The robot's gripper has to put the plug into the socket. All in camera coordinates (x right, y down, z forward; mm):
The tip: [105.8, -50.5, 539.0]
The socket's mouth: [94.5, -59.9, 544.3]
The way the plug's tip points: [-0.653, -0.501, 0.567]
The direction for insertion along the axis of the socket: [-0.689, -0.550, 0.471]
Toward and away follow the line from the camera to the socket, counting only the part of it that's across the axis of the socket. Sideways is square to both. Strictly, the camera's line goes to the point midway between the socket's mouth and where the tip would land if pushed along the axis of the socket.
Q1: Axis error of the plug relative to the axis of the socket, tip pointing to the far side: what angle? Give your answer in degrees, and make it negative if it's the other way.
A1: 6.1

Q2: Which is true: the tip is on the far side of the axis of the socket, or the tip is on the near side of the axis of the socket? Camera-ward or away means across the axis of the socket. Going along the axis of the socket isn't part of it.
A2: Far side

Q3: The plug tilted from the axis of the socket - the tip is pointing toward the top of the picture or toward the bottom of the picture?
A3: Down

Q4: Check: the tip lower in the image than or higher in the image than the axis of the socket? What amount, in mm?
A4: 0.8 mm lower
